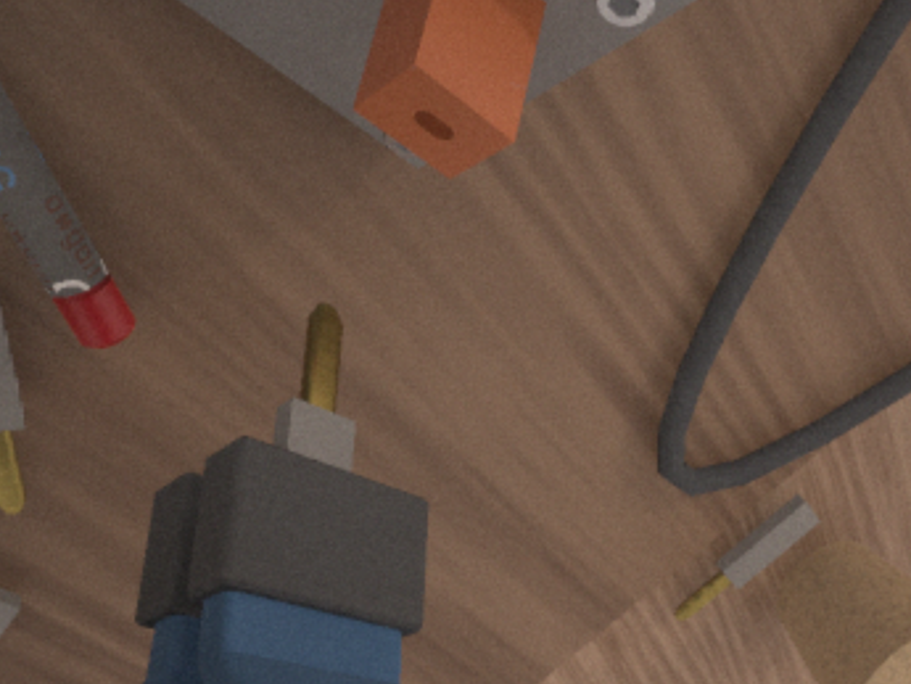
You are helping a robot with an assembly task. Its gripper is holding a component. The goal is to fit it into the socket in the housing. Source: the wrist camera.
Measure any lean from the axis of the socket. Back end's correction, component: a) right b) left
b
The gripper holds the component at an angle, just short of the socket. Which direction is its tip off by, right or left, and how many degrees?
Left, 8 degrees
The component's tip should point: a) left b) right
b
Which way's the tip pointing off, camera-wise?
Away from the camera.
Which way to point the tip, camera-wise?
Toward the camera.
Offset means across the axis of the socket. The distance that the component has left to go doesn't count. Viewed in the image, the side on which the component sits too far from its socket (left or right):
Left
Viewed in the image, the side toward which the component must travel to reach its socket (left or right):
Right
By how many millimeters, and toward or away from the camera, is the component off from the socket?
25.2 mm away from the camera.
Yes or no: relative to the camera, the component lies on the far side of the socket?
Yes
